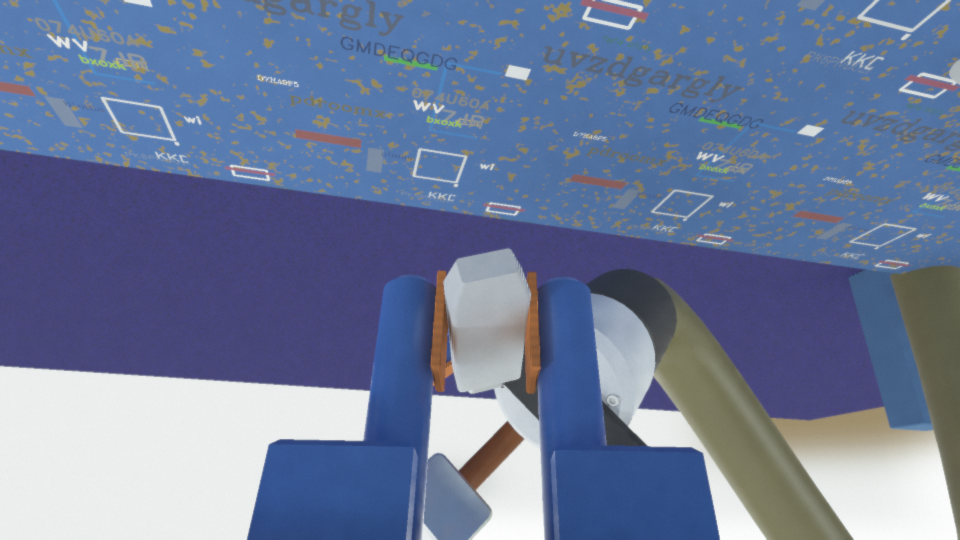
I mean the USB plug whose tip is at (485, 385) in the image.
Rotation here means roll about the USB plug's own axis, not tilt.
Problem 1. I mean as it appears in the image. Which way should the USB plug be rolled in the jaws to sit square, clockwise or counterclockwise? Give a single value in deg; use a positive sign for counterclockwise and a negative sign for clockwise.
-15
